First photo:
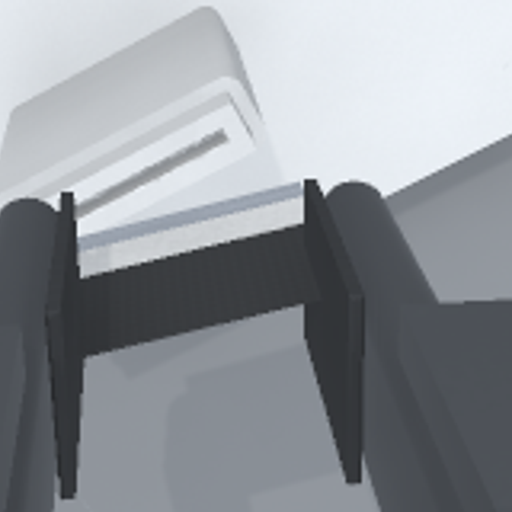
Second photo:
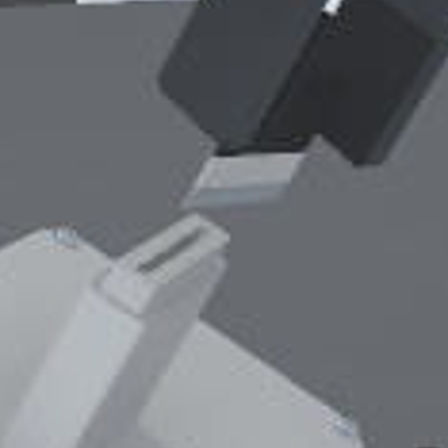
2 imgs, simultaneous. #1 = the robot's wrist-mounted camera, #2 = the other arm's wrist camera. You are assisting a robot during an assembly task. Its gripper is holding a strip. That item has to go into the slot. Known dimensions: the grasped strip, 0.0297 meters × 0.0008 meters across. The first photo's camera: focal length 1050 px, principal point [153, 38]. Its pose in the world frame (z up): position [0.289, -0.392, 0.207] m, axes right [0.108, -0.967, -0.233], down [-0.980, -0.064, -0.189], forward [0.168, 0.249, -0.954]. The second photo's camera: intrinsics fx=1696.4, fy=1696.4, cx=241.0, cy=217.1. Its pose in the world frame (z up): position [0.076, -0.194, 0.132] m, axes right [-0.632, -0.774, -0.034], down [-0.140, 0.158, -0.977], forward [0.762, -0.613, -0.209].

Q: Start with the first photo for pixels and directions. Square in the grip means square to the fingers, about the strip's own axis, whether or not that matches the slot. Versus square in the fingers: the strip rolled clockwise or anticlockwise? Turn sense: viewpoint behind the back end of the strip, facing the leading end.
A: Anticlockwise

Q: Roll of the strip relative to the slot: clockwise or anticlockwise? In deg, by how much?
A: Clockwise, 14 degrees

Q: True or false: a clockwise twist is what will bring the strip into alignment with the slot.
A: False

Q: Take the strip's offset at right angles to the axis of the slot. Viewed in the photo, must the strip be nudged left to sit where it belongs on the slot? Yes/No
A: Yes

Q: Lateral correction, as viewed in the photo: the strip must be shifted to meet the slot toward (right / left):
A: Left

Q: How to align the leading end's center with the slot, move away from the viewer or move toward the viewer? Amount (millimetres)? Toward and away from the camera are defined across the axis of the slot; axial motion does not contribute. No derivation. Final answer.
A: Away, 0.6 mm
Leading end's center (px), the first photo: [185, 212]
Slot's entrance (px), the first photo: [123, 189]
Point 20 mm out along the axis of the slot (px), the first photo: [124, 263]
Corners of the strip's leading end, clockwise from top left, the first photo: [75, 237], [296, 182], [297, 187], [76, 242]
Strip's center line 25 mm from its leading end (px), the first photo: [201, 325]
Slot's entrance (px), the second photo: [176, 248]
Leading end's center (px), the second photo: [231, 203]
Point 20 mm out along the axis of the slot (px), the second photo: [233, 147]
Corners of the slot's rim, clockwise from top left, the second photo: [136, 267], [203, 225], [212, 231], [146, 274]
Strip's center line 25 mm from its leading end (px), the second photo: [307, 77]
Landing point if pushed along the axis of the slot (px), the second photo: [205, 248]
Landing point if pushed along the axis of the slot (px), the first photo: [181, 181]

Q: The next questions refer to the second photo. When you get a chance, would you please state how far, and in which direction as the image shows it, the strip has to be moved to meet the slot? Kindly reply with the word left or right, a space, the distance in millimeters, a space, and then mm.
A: left 4.2 mm
